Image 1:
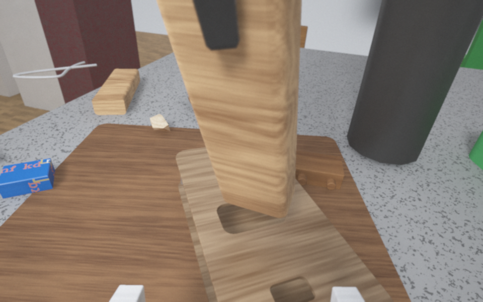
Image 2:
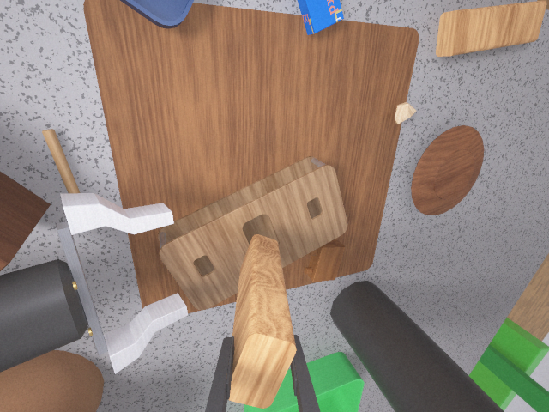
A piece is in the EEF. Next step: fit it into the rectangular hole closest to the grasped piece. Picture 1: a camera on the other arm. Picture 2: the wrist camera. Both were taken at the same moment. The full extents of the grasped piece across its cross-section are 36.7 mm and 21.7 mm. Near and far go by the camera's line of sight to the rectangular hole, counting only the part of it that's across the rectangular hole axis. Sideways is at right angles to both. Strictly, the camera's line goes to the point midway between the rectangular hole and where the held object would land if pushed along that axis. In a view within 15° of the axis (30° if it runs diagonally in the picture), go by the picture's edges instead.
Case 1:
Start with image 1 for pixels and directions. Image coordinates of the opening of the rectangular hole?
(251, 213)

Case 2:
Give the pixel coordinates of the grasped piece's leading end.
(258, 193)

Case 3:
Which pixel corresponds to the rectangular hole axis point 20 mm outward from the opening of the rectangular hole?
(253, 188)

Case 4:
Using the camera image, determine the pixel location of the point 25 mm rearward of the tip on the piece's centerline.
(254, 166)

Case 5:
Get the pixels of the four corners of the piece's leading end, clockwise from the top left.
(235, 169), (296, 185), (285, 220), (220, 200)

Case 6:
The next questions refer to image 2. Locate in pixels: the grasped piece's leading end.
(259, 257)

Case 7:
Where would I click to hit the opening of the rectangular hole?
(261, 236)

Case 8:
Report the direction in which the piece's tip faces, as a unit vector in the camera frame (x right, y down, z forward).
[-0.06, -0.26, 0.96]

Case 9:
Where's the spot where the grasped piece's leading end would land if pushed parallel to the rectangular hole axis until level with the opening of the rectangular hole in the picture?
(249, 240)

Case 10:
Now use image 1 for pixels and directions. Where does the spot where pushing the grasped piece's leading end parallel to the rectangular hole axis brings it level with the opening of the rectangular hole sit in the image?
(254, 227)

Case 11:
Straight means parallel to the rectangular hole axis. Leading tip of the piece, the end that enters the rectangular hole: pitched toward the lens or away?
Away

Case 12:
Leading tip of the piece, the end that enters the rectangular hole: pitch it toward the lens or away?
Toward the lens

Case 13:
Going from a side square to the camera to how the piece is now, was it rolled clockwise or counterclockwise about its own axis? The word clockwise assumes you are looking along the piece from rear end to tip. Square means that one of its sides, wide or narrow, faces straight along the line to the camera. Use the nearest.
Clockwise

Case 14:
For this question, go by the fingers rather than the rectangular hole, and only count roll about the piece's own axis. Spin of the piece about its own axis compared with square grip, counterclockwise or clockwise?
Clockwise

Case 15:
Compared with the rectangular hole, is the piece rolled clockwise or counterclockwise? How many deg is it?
42 deg clockwise

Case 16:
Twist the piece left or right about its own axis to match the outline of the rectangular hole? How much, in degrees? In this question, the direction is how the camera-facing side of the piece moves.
42 deg right

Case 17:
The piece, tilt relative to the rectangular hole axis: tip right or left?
Right

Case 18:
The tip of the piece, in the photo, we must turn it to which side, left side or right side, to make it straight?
left

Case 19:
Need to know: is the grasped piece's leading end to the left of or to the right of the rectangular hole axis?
Right

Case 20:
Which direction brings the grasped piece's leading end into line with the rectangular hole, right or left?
Left

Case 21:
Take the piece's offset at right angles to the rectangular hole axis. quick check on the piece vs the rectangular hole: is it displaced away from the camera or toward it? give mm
toward the camera, 11.5 mm

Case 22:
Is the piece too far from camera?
No

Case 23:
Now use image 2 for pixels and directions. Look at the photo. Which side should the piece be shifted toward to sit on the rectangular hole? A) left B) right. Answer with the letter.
B

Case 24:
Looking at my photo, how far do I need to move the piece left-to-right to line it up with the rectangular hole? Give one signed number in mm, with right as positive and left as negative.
+11.4 mm

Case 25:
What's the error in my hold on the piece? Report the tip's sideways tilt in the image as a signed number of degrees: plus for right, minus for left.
12°

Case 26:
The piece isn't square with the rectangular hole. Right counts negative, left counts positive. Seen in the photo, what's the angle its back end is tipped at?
12°
